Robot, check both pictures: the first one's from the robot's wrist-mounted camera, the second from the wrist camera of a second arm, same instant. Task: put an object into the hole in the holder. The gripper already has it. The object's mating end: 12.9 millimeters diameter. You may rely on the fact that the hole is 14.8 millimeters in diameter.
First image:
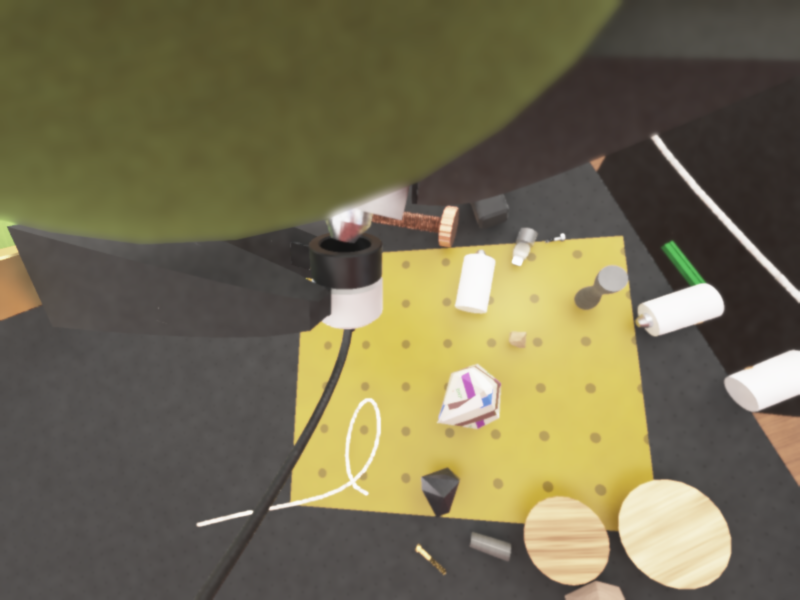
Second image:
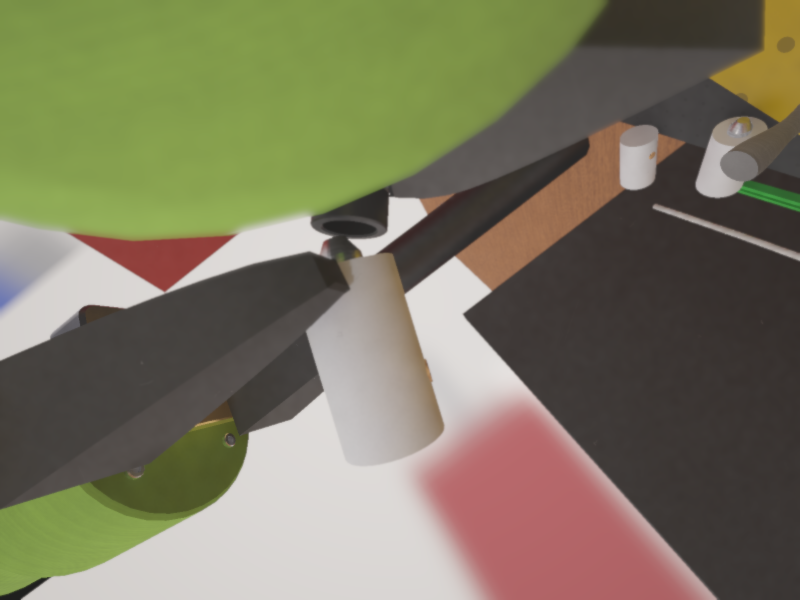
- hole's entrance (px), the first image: (345,242)
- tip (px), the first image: (342,239)
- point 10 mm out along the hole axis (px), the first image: (344,208)
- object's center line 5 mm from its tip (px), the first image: (346,221)
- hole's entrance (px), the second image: (349,229)
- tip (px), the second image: (334,239)
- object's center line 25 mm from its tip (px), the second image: (359,324)
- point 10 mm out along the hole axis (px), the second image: (347,265)
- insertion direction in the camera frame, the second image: [0.04, -1.00, 0.09]
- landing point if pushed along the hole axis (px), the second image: (334,230)
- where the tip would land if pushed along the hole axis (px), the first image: (343,248)
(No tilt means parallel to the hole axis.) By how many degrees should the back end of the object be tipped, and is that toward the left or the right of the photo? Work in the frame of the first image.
14°, toward the left.
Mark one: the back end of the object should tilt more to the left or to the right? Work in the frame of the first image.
left
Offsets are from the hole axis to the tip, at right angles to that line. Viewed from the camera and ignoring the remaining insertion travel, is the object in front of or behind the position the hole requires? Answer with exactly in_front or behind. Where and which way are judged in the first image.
in_front
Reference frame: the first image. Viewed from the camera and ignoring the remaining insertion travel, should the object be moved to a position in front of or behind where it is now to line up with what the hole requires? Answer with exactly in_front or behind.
behind
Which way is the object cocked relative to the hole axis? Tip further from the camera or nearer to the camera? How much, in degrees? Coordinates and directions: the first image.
14° nearer
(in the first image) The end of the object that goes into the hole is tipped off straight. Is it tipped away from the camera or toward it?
toward
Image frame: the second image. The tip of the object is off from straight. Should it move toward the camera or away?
away
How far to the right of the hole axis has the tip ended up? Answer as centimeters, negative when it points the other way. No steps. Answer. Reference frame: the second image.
-0.41
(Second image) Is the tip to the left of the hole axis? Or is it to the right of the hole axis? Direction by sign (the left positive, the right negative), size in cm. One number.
0.41
